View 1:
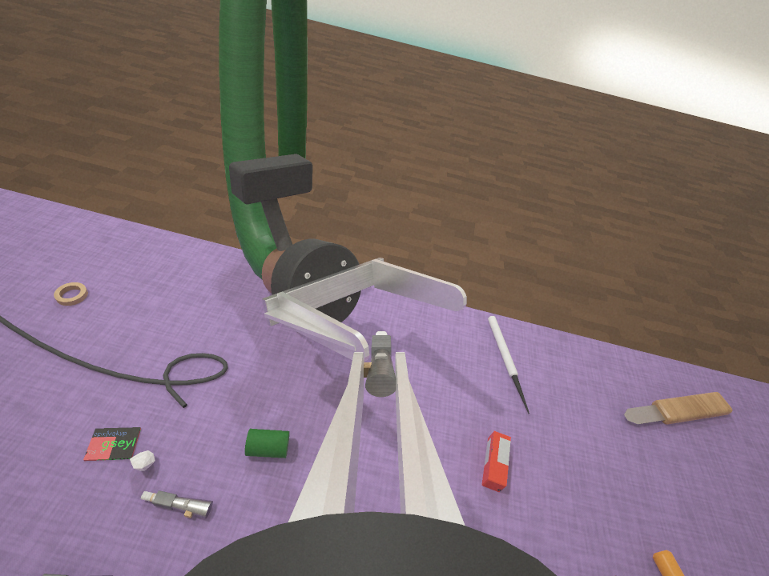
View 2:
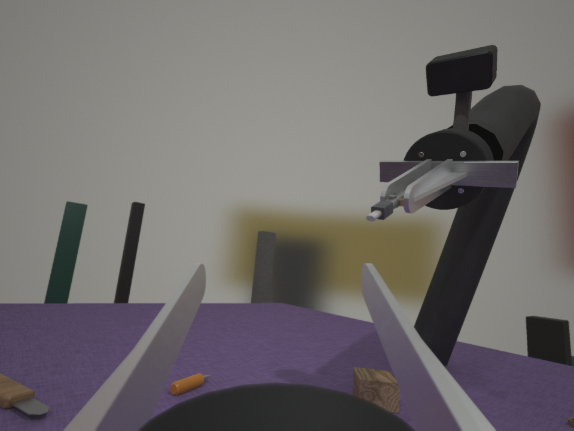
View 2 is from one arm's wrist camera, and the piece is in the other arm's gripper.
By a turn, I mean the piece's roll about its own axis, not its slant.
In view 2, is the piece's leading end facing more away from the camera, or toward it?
Toward
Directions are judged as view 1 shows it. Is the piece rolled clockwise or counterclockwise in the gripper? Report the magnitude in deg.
0 deg
